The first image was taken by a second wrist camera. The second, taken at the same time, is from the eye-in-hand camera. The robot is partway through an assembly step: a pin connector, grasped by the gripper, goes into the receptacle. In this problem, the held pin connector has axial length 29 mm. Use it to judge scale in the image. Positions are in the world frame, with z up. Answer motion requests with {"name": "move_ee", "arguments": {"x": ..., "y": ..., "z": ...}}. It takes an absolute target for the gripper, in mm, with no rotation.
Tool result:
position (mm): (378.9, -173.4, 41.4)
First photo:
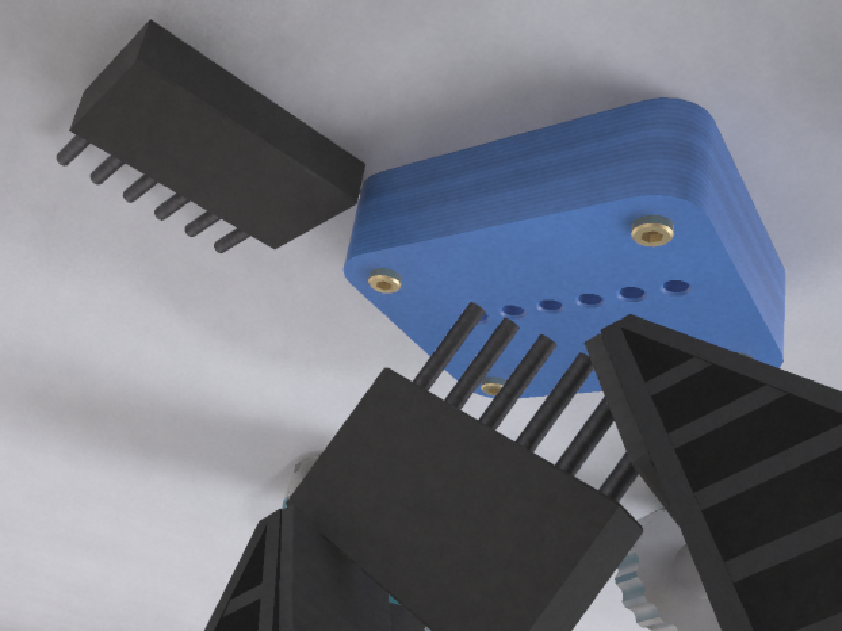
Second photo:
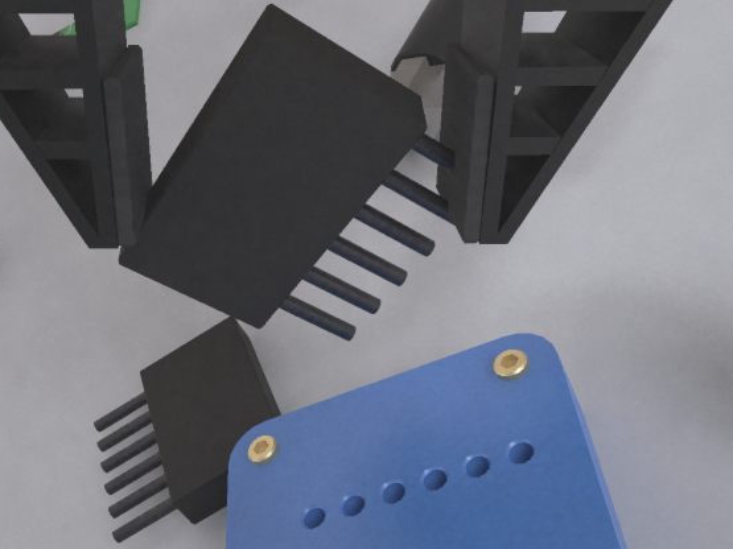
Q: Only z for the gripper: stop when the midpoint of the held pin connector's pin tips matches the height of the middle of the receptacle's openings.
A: {"name": "move_ee", "arguments": {"x": 378.9, "y": -173.4, "z": 25.1}}

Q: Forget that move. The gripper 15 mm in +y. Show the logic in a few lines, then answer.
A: Now at (378.9, -173.4, 41.4)
Move by (0.0, 15.0, 0.0)
x: 378.9 + 0.0 = 378.9
y: -173.4 + 15.0 = -158.4
z: 41.4 + 0.0 = 41.4
=> {"name": "move_ee", "arguments": {"x": 378.9, "y": -158.4, "z": 41.4}}
